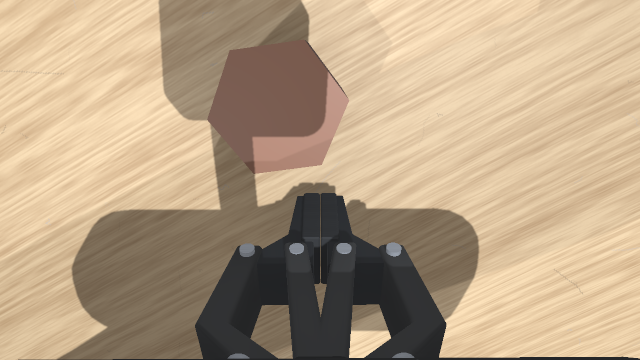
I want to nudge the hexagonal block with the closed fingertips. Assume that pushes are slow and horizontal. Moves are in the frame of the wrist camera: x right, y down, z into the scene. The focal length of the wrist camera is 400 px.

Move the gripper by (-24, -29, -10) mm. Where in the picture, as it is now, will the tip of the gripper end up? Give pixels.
(255, 136)

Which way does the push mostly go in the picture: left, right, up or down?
up

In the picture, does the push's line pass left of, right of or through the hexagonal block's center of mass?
Left of it

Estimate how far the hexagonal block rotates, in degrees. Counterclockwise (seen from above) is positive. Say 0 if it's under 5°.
-30
